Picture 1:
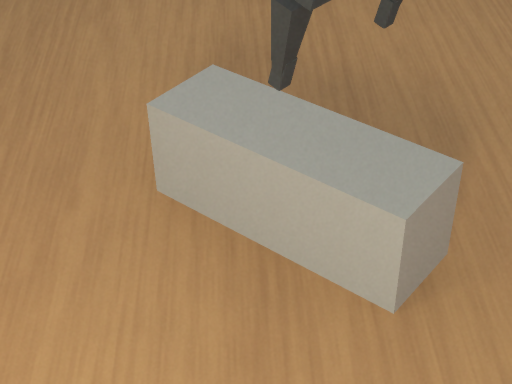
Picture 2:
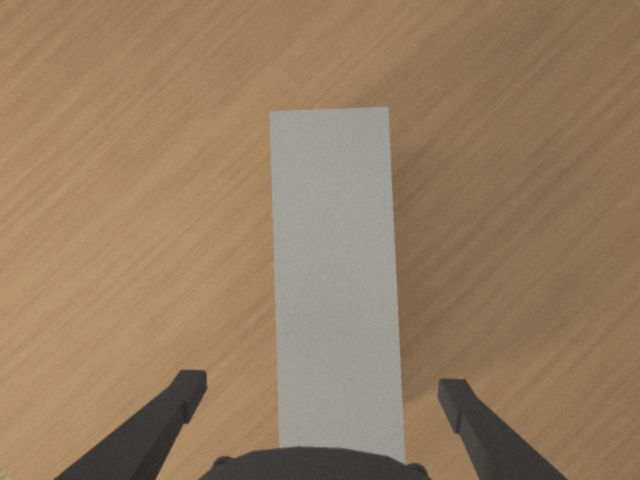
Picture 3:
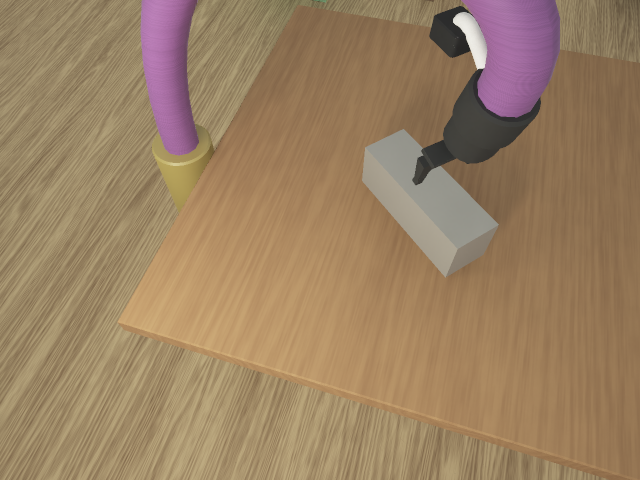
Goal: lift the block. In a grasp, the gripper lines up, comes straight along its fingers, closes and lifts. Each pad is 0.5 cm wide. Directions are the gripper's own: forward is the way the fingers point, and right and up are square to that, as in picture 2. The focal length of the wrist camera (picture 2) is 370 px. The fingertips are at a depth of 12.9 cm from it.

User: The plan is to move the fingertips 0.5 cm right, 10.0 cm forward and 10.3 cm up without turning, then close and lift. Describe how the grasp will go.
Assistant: It swings in the fingers, since they grip too far from its center of mass.

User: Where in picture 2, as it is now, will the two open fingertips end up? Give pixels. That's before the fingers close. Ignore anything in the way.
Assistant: [266, 110] and [410, 113]

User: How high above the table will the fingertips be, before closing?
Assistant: 6.8 cm

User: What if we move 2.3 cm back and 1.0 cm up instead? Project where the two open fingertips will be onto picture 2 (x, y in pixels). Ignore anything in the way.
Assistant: [178, 395] and [463, 405]

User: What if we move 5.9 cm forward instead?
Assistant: [244, 313] and [403, 318]
